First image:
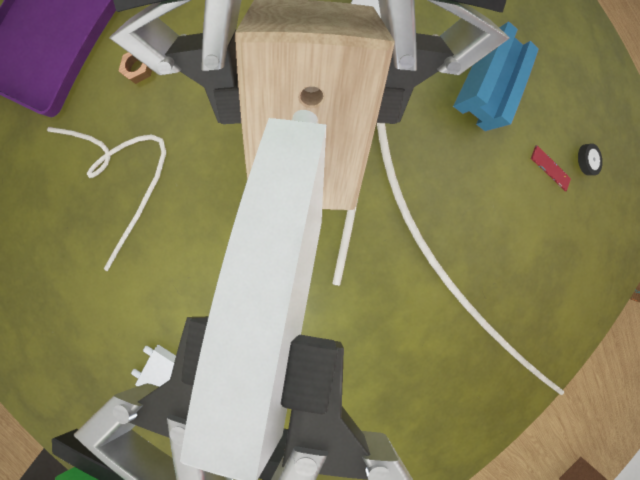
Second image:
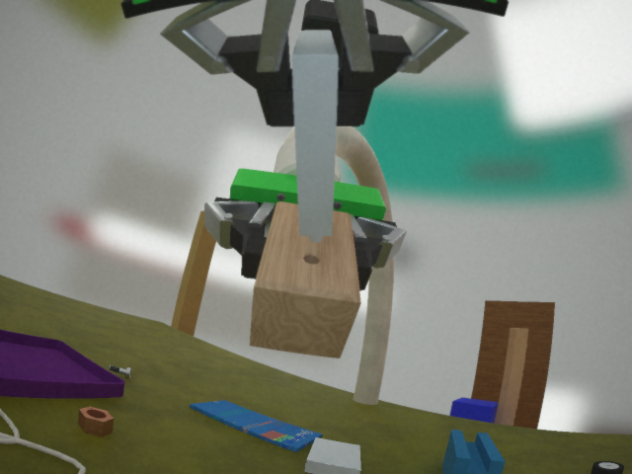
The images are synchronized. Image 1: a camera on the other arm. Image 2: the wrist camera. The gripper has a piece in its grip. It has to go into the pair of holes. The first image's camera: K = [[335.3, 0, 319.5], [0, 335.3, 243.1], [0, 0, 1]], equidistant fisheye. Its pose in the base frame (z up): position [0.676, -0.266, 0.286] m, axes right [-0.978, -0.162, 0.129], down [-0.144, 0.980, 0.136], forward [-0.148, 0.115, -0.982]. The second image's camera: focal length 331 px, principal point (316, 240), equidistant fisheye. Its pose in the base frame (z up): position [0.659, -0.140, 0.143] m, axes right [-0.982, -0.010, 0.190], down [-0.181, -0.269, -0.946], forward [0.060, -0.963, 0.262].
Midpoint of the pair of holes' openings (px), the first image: (308, 138)
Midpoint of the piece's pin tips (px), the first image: (306, 154)
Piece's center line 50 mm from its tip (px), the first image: (266, 337)
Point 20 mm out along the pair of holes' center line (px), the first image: (308, 184)
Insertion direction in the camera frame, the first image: [-0.03, -0.83, 0.56]
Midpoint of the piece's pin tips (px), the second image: (315, 214)
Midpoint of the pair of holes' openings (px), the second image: (312, 238)
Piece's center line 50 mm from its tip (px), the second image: (315, 109)
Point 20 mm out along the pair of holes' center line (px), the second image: (321, 200)
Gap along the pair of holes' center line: 11.2 mm
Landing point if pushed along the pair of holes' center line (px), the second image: (311, 235)
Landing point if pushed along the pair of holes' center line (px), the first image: (306, 131)

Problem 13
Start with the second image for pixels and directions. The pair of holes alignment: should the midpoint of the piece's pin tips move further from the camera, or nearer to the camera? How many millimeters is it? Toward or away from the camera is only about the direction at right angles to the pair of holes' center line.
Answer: Nearer, 2.8 mm

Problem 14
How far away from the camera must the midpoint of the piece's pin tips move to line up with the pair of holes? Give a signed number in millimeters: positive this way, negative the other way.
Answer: -2.8

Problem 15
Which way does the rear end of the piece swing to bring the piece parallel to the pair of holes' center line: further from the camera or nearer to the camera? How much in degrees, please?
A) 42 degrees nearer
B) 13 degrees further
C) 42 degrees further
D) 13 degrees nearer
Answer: B

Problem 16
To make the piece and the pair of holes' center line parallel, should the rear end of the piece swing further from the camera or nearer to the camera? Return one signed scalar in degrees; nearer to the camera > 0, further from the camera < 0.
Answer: -13

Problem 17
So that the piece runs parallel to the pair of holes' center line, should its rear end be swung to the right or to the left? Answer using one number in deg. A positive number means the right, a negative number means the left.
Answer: 9

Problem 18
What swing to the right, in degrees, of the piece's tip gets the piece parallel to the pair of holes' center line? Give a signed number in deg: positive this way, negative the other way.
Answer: -9

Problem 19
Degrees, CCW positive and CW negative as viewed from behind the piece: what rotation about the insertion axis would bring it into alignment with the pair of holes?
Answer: -3°

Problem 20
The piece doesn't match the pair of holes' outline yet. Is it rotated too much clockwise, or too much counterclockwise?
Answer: It's rotated too much counterclockwise.

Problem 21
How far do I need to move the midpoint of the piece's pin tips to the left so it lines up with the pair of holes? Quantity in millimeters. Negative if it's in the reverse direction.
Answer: -0.9

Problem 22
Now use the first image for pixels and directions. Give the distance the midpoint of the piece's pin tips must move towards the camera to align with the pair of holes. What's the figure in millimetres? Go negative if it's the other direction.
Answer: -2.9

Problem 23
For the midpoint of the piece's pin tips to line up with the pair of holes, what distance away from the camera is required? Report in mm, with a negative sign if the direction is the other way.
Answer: 2.9

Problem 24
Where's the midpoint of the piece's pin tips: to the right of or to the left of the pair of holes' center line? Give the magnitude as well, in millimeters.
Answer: Left, 0.6 mm
